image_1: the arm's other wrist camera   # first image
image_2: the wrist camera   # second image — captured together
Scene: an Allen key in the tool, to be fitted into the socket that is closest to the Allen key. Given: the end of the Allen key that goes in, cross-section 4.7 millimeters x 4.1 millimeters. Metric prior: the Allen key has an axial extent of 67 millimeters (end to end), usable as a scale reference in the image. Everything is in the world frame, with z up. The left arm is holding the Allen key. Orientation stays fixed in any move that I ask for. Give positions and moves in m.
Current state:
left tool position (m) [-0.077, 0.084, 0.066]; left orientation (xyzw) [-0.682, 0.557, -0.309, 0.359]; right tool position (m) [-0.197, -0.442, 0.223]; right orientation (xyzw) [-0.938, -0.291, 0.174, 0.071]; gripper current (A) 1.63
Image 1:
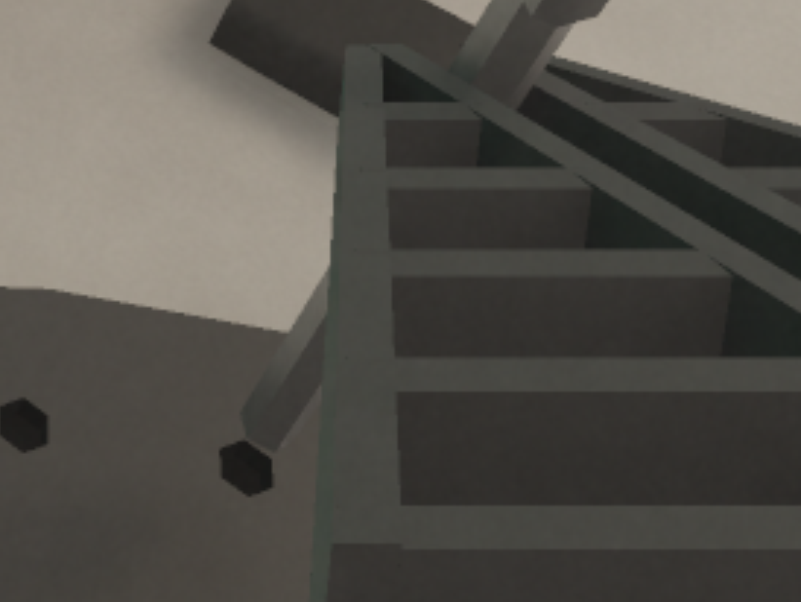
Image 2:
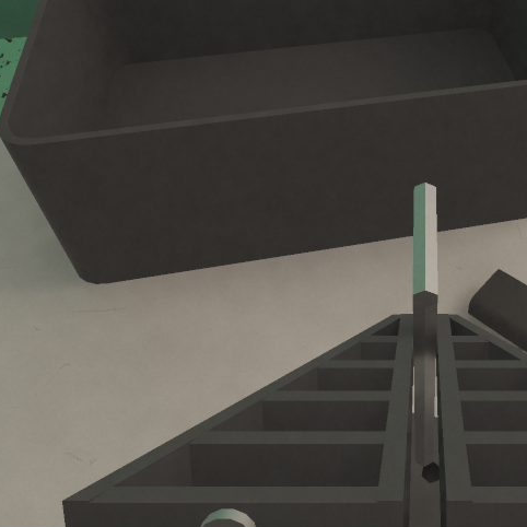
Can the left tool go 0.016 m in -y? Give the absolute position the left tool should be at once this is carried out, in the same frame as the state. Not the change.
[-0.077, 0.068, 0.066]
